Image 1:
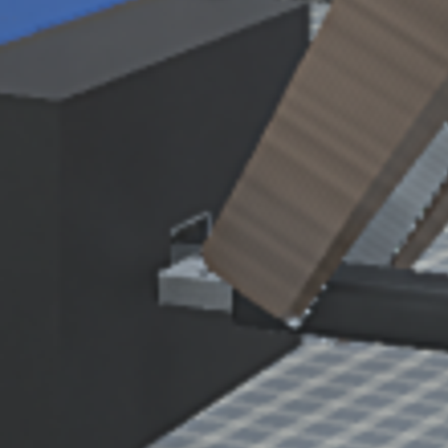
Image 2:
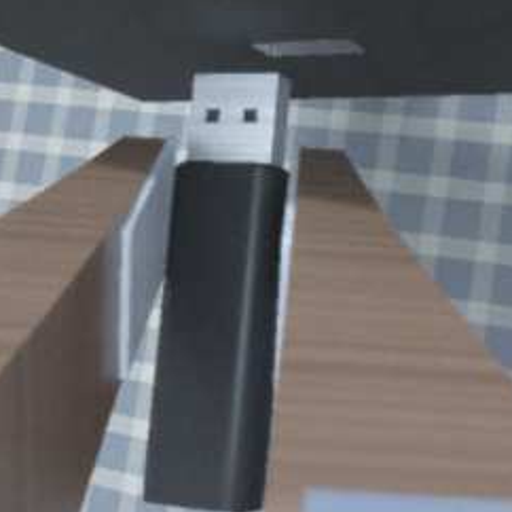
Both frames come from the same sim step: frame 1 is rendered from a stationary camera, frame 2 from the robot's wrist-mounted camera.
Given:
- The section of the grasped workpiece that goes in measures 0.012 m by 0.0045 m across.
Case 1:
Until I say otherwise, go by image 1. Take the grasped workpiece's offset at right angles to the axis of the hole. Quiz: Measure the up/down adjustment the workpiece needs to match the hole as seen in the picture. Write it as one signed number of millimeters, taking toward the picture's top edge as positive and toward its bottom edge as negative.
+6.1 mm

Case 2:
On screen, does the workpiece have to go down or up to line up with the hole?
Up

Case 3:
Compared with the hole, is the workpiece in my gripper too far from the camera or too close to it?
It's too close to the camera.

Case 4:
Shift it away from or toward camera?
Away

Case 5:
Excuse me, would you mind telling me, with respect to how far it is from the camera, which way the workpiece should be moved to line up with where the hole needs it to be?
Farther from the camera

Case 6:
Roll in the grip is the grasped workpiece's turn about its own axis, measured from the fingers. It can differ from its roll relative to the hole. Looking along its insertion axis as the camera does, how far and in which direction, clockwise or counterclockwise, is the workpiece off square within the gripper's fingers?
It's 22° counterclockwise off square in the fingers.

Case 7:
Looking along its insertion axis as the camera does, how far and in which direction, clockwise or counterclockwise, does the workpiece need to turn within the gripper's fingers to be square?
It needs to turn 22° clockwise in the fingers.

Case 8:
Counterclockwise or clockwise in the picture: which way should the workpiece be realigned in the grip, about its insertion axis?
clockwise
